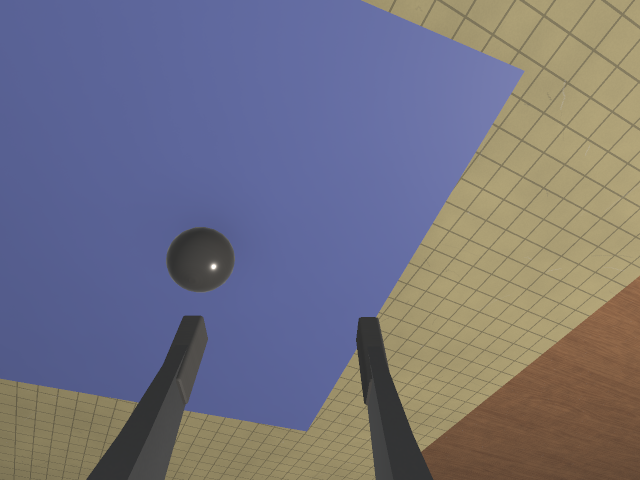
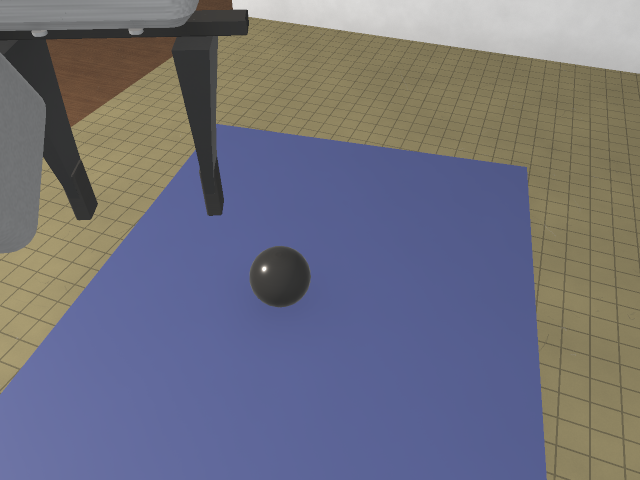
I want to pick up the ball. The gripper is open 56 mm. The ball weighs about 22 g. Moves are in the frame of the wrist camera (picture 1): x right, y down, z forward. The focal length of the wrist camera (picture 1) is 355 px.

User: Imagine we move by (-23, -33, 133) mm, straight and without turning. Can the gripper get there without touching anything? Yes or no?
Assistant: No
